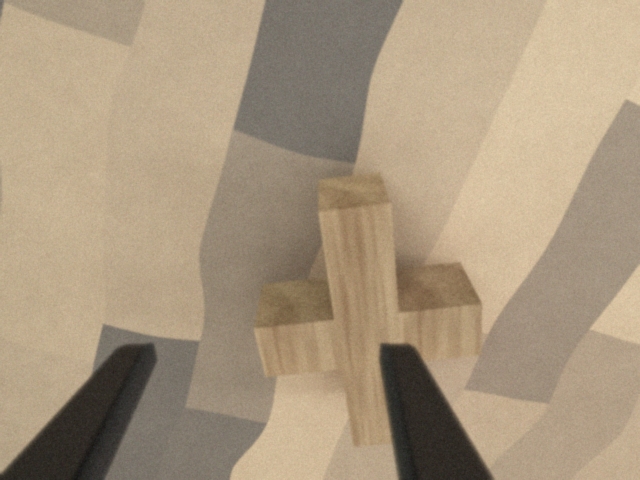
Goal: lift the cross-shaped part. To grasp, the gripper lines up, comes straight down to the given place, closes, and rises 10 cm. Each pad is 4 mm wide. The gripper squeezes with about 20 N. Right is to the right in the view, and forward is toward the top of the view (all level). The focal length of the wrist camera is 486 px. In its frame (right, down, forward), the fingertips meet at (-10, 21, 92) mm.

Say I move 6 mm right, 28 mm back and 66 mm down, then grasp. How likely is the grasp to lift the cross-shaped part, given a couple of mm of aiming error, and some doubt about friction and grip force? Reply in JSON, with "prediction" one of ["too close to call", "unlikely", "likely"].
{"prediction": "unlikely"}

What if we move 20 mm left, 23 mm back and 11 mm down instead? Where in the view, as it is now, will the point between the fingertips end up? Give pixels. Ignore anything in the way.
(189, 398)

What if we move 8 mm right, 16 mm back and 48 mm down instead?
(314, 287)

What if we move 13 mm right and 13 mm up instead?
(338, 401)
